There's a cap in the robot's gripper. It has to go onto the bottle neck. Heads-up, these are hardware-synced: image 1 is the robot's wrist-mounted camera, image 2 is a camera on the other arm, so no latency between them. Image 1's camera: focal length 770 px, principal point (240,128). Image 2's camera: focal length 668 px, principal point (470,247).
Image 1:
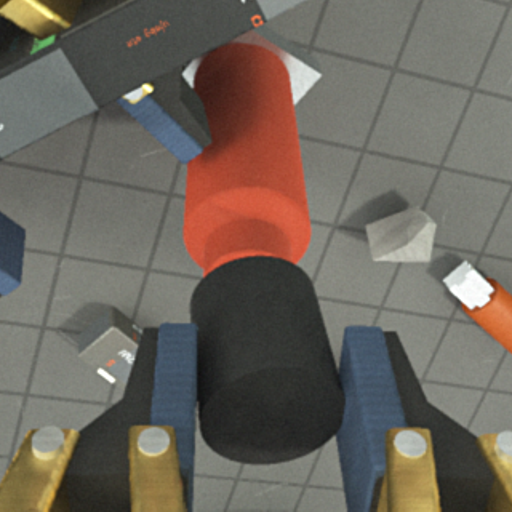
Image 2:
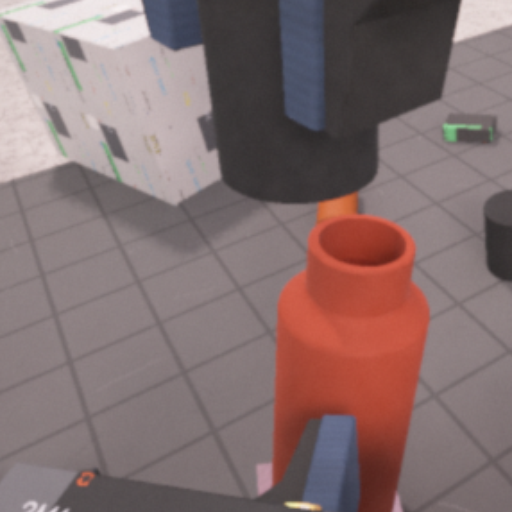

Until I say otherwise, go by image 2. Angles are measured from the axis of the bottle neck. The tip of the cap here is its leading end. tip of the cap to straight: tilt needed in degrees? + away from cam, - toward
+2°

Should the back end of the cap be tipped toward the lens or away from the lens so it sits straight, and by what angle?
Toward the lens, 2°

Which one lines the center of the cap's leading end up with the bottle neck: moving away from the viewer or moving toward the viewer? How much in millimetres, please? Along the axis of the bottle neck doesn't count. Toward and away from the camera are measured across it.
away, 13.0 mm

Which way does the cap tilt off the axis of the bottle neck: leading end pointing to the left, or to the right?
right

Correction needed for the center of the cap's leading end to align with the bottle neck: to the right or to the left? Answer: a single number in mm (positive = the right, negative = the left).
12.3

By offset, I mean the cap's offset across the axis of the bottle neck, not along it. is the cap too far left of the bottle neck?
yes
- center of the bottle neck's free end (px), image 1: (249,284)
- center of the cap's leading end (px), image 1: (252,302)
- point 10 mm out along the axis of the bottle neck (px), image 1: (250,316)
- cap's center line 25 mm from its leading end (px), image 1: (271,405)
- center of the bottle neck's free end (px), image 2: (363,241)
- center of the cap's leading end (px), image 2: (301,168)
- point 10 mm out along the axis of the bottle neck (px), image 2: (367,199)
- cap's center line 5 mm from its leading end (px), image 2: (299,141)
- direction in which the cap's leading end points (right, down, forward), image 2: [-0.07, 0.85, 0.52]
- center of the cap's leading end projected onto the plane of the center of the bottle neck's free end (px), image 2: (295,274)
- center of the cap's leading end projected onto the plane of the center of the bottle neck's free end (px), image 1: (249,228)

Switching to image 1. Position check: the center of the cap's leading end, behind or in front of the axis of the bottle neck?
in front
